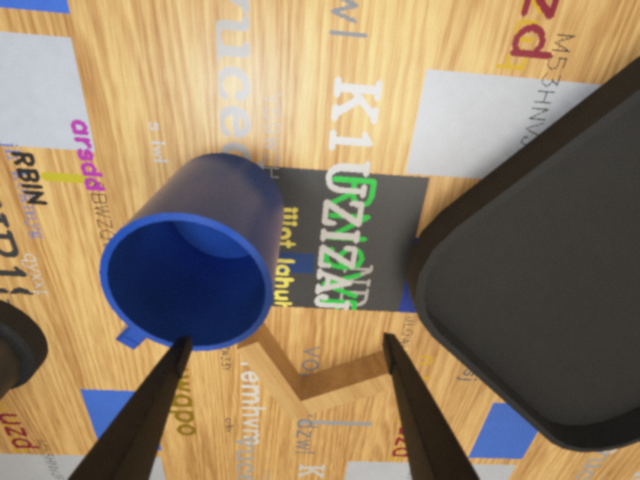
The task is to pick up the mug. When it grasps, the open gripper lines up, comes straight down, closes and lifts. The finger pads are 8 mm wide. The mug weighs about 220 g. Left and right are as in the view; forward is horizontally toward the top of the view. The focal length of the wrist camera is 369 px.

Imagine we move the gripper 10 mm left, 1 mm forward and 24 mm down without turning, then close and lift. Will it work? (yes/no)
no

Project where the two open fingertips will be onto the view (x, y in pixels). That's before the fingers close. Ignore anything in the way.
(183, 303) and (352, 301)

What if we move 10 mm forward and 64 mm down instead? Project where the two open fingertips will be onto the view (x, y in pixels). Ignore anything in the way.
(221, 243) and (364, 241)

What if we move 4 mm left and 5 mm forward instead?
(179, 332) and (373, 329)
